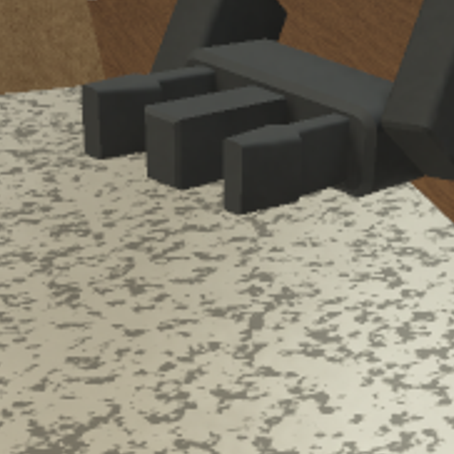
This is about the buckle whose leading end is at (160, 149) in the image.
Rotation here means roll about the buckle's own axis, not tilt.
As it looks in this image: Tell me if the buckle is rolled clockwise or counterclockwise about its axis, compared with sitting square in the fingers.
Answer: Clockwise

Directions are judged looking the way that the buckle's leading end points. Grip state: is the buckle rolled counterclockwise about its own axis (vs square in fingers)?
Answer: Yes
